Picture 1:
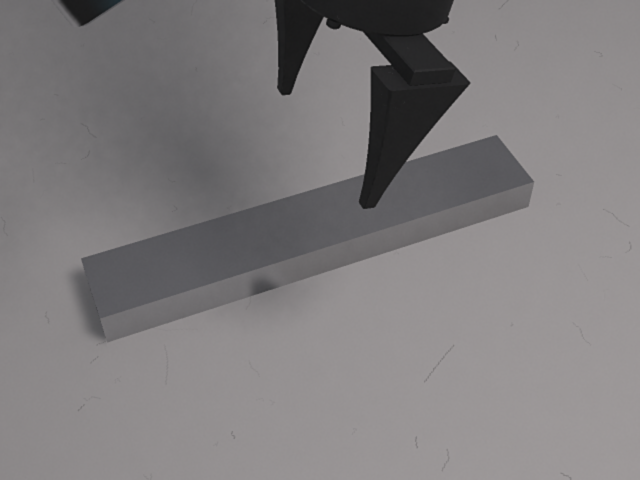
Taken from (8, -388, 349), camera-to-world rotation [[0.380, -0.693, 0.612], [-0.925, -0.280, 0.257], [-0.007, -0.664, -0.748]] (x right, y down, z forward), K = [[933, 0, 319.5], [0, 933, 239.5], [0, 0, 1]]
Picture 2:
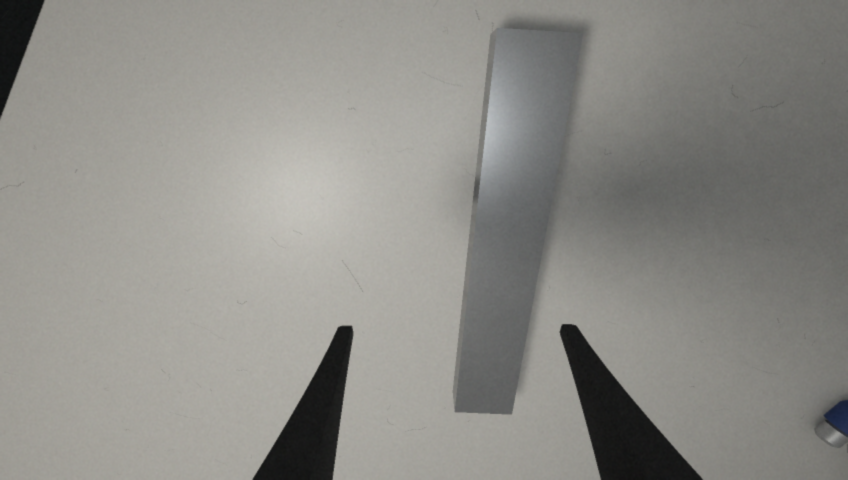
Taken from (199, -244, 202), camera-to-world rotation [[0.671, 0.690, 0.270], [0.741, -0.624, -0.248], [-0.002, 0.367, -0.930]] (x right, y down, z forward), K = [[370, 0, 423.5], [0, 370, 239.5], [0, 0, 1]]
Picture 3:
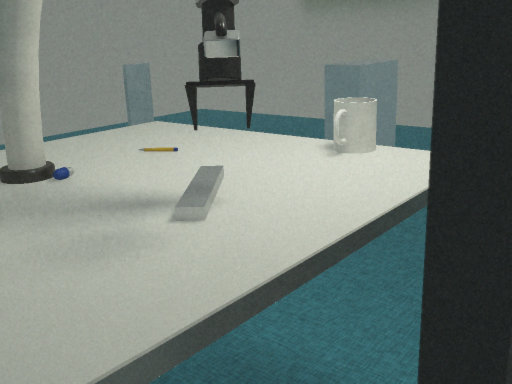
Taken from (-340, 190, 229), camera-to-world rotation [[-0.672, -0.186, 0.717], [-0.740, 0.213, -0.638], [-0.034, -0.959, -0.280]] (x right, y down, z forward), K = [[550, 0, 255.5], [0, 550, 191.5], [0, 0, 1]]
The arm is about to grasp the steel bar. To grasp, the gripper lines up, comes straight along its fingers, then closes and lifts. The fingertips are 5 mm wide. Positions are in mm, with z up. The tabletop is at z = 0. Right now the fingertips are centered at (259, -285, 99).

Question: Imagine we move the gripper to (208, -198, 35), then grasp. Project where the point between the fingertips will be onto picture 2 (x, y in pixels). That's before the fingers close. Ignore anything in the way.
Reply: (526, 30)

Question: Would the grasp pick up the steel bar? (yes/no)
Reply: no

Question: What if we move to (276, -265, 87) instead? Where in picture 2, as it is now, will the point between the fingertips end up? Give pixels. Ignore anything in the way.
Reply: (525, 307)

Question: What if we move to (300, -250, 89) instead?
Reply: (598, 328)

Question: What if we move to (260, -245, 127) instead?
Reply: (596, 307)

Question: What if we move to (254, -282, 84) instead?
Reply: (450, 291)

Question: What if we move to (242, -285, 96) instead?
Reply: (421, 290)

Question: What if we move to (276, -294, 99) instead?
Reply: (466, 372)

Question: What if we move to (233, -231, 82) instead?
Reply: (527, 150)

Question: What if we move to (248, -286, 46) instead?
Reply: (427, 247)
